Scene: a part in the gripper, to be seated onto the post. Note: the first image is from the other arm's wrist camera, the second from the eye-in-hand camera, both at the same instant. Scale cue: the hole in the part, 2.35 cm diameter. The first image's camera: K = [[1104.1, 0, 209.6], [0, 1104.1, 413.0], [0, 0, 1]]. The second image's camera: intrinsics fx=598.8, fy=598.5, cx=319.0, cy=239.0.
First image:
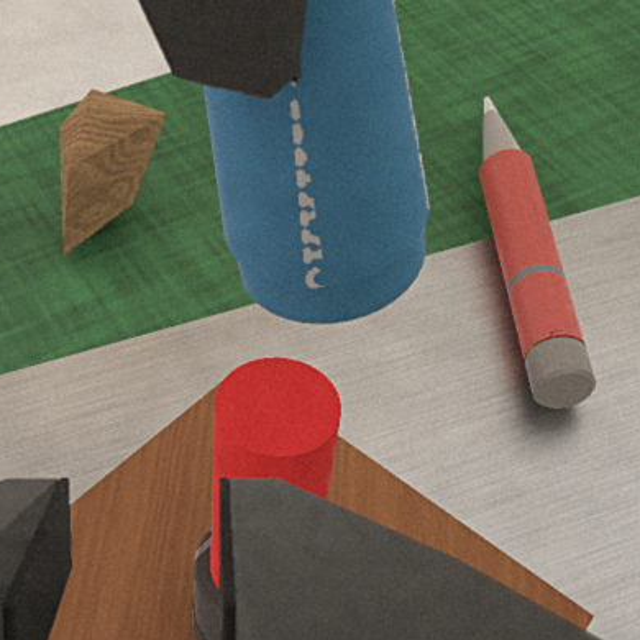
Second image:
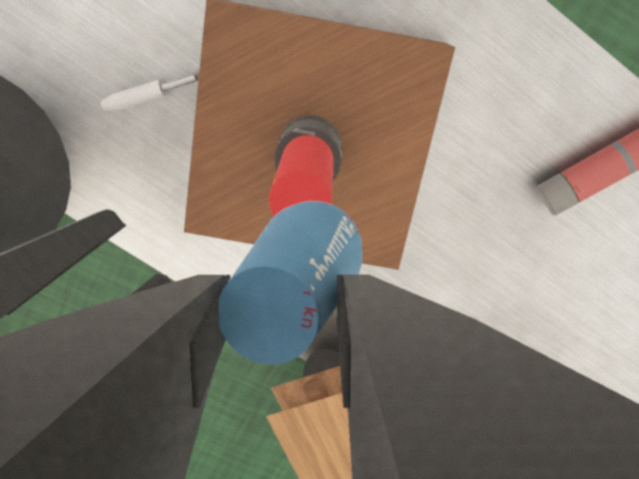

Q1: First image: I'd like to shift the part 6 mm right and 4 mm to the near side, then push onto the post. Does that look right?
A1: Not yet. That move goes the wrong way. Swing the part's rear end 12° right and 2° to the far side, pivoting on its leading end. Shift the part 6 mm left and 4 mm to the near side. Then push it straight on.

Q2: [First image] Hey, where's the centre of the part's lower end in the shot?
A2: (331, 255)

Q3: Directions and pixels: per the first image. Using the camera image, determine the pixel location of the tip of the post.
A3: (277, 405)

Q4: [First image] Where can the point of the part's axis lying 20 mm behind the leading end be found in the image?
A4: (314, 151)

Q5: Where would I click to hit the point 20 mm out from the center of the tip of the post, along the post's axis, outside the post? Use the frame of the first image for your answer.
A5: (285, 324)

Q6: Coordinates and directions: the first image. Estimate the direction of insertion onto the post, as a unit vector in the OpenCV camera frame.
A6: [-0.01, 0.62, 0.78]

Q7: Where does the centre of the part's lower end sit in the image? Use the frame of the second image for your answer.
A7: (315, 247)

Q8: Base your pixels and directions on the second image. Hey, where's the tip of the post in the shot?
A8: (300, 201)

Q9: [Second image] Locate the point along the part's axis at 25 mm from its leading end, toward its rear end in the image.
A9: (299, 269)

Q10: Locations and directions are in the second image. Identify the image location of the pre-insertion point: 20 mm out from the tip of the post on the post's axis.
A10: (296, 222)

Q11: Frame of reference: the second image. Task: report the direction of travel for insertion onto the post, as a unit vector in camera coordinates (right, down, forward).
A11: [0.03, -0.38, 0.92]

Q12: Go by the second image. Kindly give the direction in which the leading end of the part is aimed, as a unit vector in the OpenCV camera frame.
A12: [0.15, -0.22, 0.96]

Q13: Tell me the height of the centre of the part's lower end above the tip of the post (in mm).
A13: 32

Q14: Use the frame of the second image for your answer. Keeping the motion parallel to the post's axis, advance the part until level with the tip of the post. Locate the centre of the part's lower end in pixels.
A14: (318, 210)

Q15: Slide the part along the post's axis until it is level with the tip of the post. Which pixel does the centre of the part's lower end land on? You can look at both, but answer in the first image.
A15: (313, 389)
